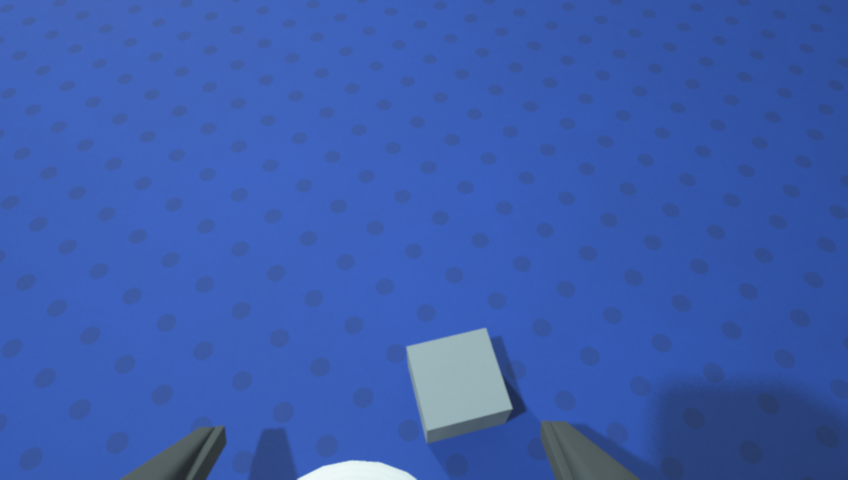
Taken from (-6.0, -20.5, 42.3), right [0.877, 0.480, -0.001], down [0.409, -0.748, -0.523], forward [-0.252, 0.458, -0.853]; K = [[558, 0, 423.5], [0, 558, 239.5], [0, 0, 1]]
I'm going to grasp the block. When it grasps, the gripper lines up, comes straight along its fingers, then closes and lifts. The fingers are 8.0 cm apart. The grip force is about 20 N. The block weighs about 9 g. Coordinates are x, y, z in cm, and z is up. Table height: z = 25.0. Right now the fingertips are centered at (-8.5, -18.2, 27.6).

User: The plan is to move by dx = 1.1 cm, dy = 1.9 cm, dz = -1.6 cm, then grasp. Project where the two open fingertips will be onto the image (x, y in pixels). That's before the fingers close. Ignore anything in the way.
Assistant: (315, 405) and (591, 401)

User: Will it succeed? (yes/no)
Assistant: yes
